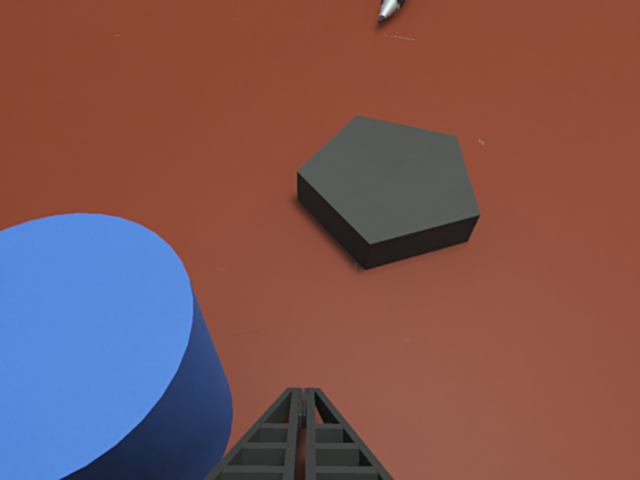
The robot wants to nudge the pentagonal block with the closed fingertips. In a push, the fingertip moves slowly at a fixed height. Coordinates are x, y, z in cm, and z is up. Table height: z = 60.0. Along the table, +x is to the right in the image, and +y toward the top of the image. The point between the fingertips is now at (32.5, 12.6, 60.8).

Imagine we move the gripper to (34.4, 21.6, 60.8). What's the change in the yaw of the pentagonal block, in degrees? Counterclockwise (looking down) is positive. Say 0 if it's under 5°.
-14
